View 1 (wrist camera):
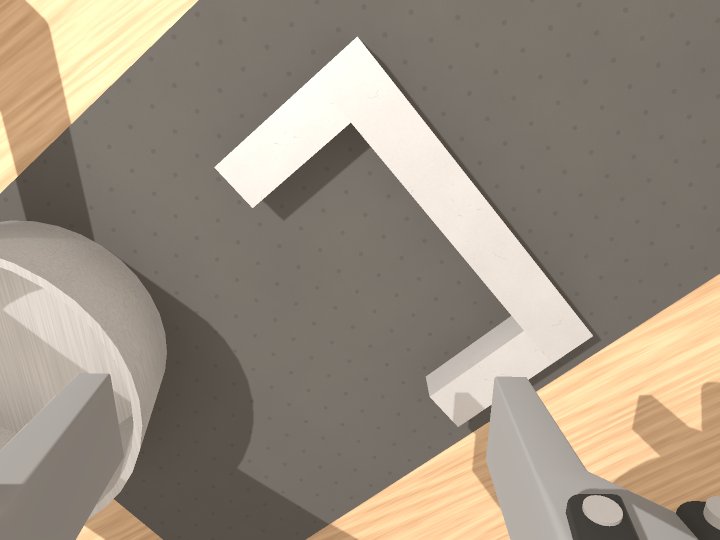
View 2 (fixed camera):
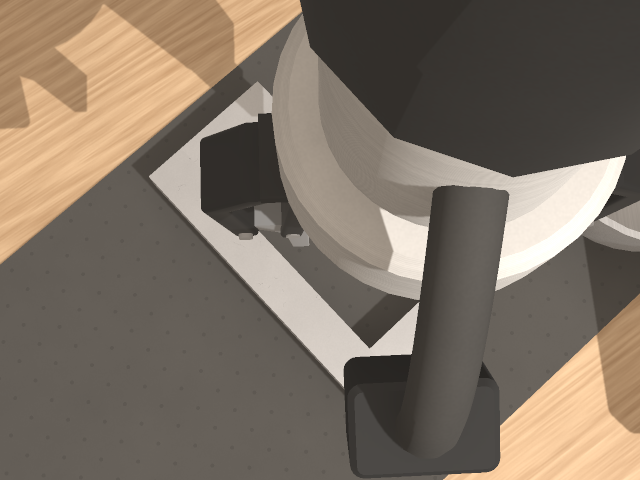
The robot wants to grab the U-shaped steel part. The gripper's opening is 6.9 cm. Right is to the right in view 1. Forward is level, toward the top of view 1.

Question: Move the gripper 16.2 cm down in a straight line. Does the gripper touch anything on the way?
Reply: Yes
